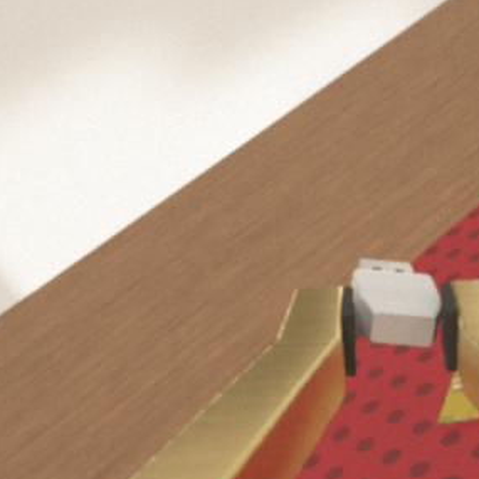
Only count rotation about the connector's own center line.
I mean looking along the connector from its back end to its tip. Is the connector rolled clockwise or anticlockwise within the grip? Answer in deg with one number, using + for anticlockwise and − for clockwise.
-11
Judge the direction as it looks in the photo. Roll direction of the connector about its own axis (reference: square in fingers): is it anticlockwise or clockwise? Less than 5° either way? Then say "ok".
Clockwise
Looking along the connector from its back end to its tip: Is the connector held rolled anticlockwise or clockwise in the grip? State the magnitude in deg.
Clockwise, 11°
